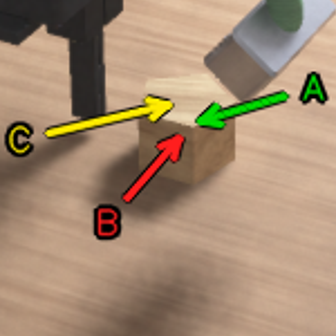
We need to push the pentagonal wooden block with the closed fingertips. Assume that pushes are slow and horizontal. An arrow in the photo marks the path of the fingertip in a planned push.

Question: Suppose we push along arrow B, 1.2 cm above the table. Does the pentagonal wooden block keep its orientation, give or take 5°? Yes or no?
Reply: Yes
